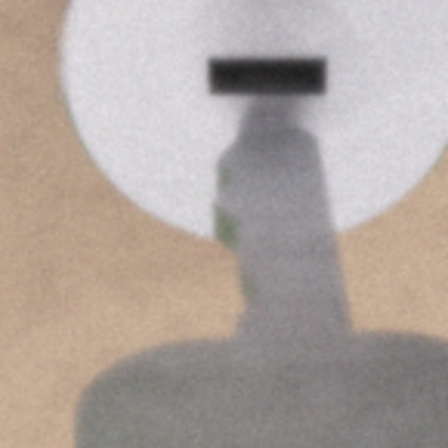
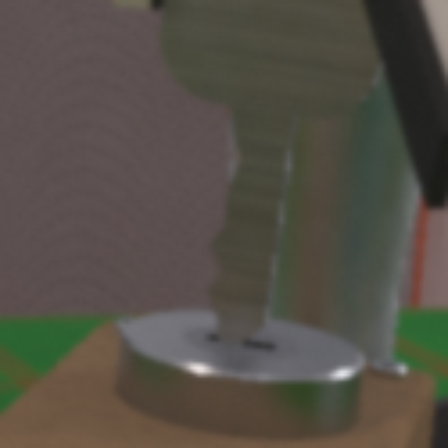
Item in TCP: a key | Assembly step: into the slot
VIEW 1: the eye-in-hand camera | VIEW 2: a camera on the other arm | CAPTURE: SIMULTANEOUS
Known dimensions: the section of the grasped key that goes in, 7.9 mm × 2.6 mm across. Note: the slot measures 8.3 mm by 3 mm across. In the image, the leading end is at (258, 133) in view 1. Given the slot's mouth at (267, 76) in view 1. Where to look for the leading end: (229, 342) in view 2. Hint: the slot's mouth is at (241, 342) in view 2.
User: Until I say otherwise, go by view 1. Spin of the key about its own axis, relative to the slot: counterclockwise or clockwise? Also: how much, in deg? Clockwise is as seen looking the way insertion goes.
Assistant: counterclockwise, 1°
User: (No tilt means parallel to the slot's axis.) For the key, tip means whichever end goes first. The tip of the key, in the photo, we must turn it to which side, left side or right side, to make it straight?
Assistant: right
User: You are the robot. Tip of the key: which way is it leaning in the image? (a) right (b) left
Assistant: b
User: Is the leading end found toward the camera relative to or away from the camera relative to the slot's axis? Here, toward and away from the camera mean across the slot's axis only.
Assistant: away
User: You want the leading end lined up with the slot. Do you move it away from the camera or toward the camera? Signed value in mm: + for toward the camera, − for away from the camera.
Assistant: +4.0
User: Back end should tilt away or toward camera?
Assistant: away
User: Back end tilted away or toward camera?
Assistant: toward
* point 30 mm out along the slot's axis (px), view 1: (281, 330)
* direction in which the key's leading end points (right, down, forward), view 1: [-0.10, -0.61, 0.79]
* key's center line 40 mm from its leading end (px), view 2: (275, 8)
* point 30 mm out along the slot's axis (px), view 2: (262, 95)
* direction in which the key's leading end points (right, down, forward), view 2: [-0.12, 0.99, 0.05]
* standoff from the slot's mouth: 0.9 mm
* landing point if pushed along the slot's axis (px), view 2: (229, 349)
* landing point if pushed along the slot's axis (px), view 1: (258, 127)
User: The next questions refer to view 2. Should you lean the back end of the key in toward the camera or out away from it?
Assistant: toward
